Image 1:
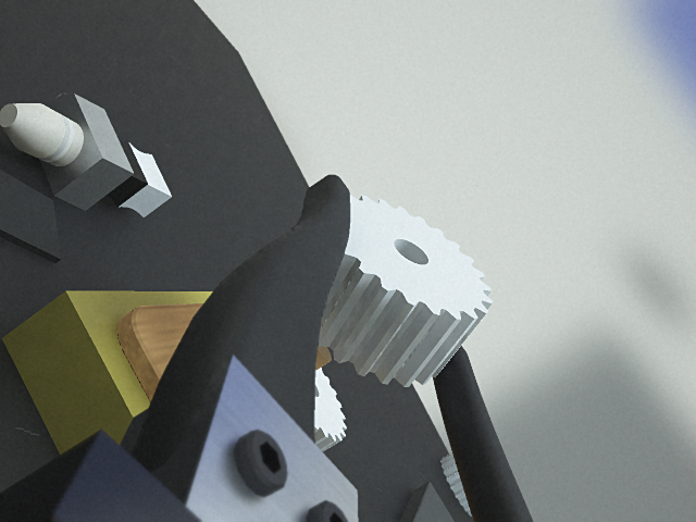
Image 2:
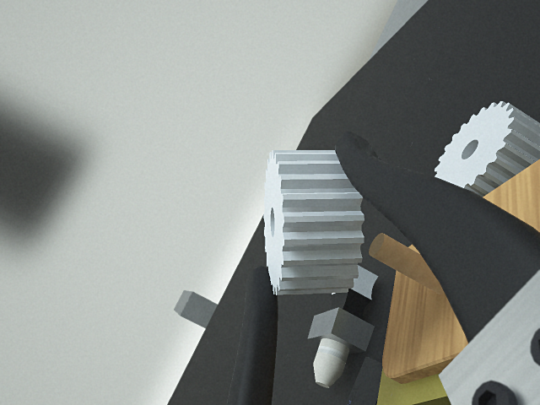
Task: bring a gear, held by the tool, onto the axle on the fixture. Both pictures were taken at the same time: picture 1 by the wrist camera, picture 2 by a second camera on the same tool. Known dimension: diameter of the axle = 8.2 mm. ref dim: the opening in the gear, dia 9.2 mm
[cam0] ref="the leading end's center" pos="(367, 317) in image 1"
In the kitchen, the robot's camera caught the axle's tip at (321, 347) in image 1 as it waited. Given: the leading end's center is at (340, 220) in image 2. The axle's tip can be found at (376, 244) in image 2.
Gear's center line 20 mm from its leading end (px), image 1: (408, 256)
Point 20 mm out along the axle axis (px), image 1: (388, 304)
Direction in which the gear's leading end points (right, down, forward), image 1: [-0.46, 0.75, 0.48]
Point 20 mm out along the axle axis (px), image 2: (322, 213)
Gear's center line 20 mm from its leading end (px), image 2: (277, 222)
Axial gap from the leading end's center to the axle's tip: 13.5 mm
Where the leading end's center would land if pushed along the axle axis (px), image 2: (376, 241)
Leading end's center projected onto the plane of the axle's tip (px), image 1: (323, 346)

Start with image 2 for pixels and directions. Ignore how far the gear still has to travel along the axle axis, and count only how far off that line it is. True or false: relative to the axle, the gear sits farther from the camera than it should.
True

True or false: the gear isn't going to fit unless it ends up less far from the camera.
True

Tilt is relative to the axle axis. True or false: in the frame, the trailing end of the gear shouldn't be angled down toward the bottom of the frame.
True

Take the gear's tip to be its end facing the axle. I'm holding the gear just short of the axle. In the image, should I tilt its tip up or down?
Down
